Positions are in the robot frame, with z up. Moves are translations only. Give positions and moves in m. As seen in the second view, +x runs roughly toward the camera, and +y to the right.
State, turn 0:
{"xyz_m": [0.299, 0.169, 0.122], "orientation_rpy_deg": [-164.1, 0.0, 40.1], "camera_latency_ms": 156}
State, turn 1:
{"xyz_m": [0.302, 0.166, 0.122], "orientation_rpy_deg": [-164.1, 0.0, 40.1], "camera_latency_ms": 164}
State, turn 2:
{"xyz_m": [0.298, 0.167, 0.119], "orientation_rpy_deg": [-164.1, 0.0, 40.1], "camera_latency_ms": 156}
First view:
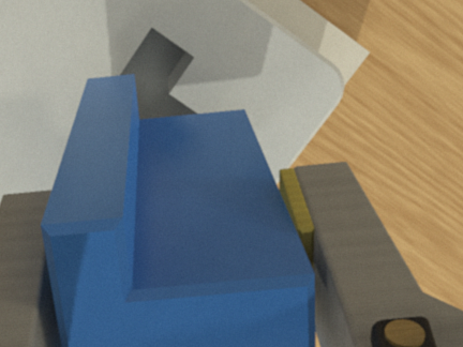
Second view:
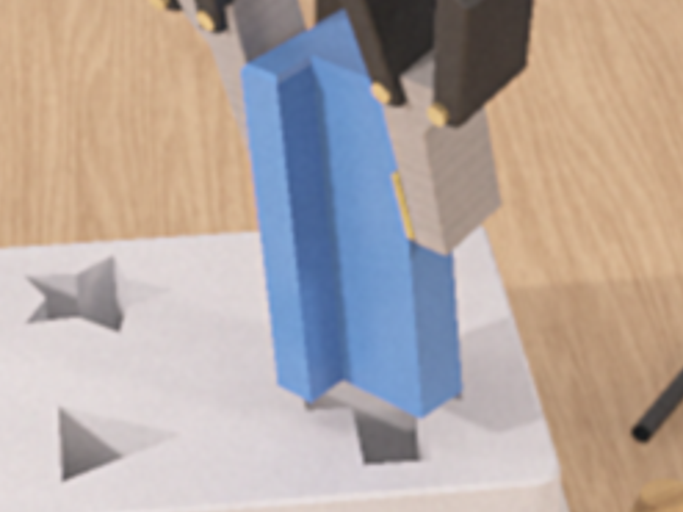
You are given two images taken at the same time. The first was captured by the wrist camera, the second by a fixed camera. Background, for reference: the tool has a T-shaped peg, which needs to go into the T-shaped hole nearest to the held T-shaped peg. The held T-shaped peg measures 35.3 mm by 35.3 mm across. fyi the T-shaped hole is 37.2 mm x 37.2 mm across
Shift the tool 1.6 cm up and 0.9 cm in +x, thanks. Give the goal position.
[0.307, 0.167, 0.135]
